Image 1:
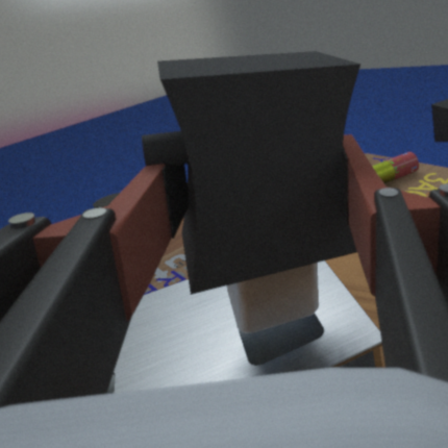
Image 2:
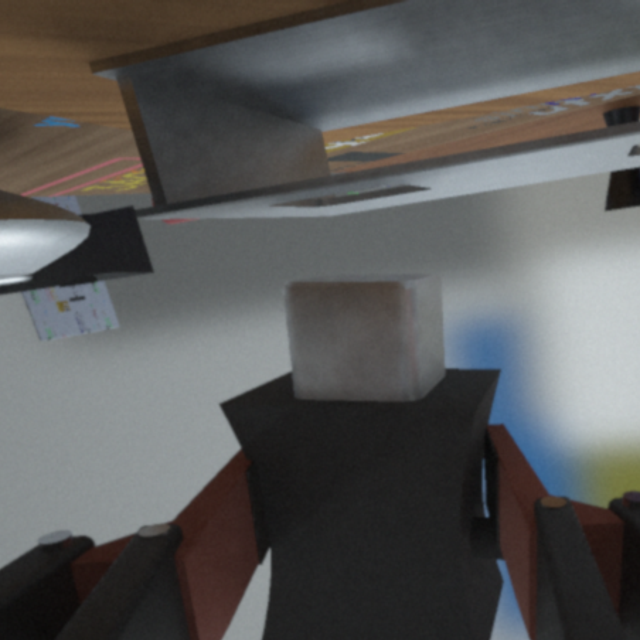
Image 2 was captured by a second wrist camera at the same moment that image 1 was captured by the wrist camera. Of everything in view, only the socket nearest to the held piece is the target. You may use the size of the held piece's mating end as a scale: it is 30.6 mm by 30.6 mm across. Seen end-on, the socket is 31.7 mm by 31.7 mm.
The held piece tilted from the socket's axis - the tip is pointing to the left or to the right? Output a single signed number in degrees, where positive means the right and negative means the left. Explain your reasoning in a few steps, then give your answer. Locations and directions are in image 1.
Tip at [271, 300]
50 mm back along its center line: [262, 181]
If it were straight, that would be at [245, 183]
The difference has a component of 17.6 px to the right
At about 2.88 px/mm, that's 17.6 / 2.88 = 6.1 mm
Its rear end leans asin(6.1 / 50) = 7° that way, so its tip points to the left
Answer: -7
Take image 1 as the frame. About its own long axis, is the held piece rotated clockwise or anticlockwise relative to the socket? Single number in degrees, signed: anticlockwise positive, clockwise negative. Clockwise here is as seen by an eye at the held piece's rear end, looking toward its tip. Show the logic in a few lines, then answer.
Across its tip, its midline runs from [234, 310] to [307, 290]
Matched to the socket, that would run from [234, 311] to [307, 289]
So it's rolled about 1° clockwise
Answer: -1
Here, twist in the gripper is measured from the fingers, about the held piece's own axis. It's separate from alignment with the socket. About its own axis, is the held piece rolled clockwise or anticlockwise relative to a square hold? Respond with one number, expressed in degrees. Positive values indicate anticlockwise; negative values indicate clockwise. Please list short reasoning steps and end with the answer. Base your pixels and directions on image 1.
Across its tip, its midline runs from [234, 310] to [307, 290]
Square in the fingers, that would run from [233, 303] to [309, 296]
So it's rolled about 16° anticlockwise
Answer: +16
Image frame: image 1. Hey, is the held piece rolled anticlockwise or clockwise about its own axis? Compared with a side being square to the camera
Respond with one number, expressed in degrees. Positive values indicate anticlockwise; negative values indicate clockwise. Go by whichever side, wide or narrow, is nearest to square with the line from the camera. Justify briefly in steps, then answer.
Across its tip, its midline runs from [234, 310] to [307, 290]
Square to the camera, that would run from [233, 305] to [309, 294]
So it's rolled about 11° anticlockwise
Answer: +11
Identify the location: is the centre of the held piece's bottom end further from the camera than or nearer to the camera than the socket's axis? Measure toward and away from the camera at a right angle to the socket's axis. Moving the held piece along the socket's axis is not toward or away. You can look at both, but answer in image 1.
nearer
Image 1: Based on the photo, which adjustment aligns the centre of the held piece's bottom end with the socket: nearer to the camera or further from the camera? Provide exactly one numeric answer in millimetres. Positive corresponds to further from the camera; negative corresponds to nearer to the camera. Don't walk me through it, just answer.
+6.6
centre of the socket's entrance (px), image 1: [279, 326]
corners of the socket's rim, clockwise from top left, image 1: [234, 319], [302, 291], [328, 334], [250, 369]
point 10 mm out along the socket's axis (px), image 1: [274, 306]
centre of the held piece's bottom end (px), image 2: [366, 277]
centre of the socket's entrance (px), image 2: [355, 196]
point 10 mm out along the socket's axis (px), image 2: [364, 240]
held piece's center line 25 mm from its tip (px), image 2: [374, 381]
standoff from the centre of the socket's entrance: 18.2 mm
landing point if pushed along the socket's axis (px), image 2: [350, 195]
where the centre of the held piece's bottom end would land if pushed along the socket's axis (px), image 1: [280, 337]
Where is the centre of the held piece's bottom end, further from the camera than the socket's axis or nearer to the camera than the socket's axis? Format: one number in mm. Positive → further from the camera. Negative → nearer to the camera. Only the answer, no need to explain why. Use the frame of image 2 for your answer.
-6.5
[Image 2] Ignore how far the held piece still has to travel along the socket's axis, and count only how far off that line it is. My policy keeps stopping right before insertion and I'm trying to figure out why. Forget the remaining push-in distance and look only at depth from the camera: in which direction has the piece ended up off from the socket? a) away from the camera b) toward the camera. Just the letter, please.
b
